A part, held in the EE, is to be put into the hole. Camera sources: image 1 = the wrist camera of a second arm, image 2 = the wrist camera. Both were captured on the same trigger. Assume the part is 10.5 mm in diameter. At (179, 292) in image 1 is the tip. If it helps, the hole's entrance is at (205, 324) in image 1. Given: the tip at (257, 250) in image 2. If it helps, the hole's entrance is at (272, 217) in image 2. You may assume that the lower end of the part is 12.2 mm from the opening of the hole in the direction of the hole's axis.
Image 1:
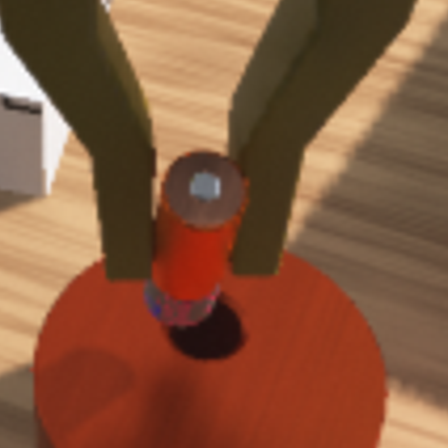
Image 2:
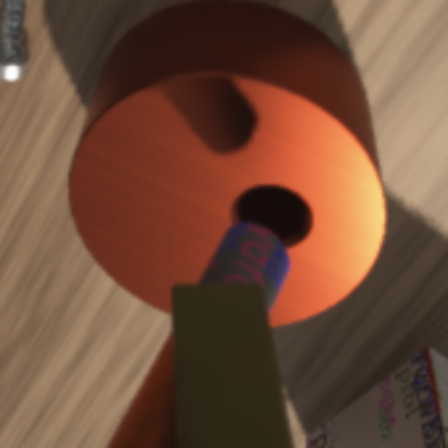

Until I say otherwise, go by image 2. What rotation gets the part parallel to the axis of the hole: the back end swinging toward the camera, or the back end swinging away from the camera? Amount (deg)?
away, 1 deg
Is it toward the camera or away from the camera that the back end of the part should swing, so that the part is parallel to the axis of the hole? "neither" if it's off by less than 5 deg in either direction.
neither
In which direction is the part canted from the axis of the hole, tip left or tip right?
right
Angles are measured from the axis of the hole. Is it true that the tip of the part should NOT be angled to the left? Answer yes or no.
no
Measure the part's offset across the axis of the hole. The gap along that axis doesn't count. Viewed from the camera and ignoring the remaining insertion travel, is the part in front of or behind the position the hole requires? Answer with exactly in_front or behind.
in_front
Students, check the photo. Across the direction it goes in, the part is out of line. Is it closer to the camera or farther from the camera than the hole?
Closer
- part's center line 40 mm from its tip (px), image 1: (201, 200)
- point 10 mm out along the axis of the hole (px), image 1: (209, 286)
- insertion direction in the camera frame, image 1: [0.04, 0.68, 0.73]
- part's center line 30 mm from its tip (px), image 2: (171, 423)
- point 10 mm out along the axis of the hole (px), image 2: (272, 265)
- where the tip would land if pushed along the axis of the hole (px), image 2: (258, 192)
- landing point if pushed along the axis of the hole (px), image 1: (175, 339)
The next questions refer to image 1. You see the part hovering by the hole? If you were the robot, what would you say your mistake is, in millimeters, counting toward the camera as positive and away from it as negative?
+3.3 mm
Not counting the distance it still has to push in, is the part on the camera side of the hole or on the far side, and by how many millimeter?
On the camera side, 3.3 mm.
